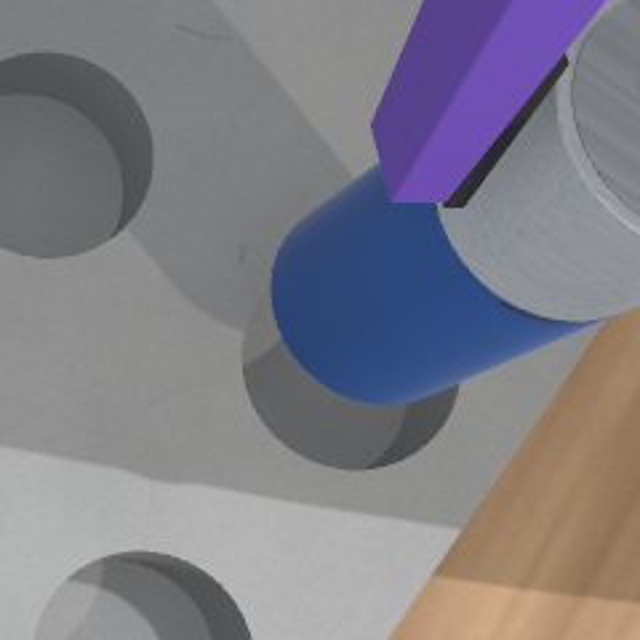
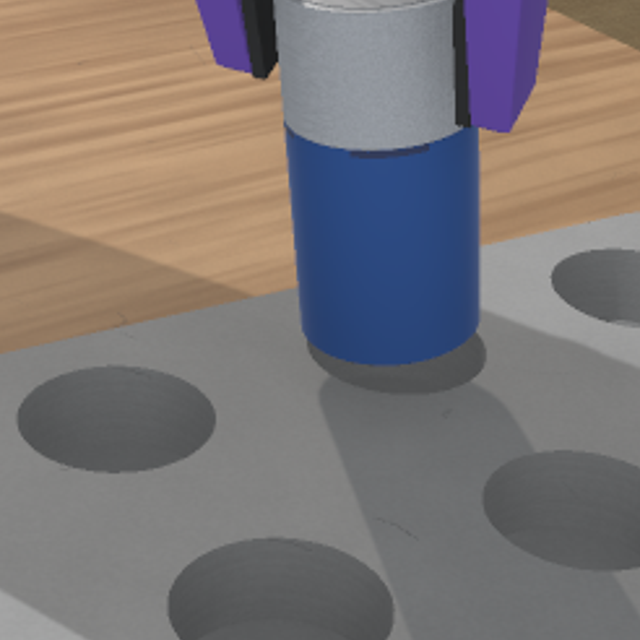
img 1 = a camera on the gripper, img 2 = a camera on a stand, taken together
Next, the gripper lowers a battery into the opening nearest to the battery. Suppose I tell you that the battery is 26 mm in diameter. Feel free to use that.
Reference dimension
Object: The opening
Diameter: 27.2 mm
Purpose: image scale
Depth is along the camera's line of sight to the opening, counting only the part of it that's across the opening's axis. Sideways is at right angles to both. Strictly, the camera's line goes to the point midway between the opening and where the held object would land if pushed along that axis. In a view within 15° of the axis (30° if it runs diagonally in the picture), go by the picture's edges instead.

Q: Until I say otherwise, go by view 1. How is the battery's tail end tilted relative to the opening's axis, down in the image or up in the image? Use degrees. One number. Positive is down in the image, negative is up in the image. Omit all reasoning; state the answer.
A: -1
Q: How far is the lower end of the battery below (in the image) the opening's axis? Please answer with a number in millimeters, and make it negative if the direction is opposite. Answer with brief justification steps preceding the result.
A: Leading end at (372, 301), opening at (351, 362)
Gap along the axis ≈ 7.6 mm
Pushed straight in, it lands at (344, 316)
Its miss has a component of 43.9 px up in the image
Scale that way ≈ 8.05 px/mm
Offset = 43.9 / 8.05 = 5.5 mm
=> -5.5
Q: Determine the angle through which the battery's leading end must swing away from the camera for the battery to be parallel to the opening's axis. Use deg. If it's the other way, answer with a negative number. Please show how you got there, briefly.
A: Leading end at (372, 301)
30 mm back along its center line: (543, 203)
If it were straight, that would be at (513, 222)
The difference has a component of 37.3 px farther from the camera
At about 9.81 px/mm, that's 37.3 / 9.81 = 3.8 mm
Its tail end leans asin(3.8 / 30) = 7° that way, so its leading end points closer to the camera
=> 7
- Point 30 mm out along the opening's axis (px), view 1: (481, 300)
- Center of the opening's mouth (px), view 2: (397, 346)
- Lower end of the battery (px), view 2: (390, 319)
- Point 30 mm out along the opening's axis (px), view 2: (416, 159)
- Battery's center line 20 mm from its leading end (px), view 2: (384, 192)
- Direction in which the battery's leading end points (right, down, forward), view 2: [0.05, 0.78, 0.62]
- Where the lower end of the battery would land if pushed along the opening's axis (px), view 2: (386, 365)
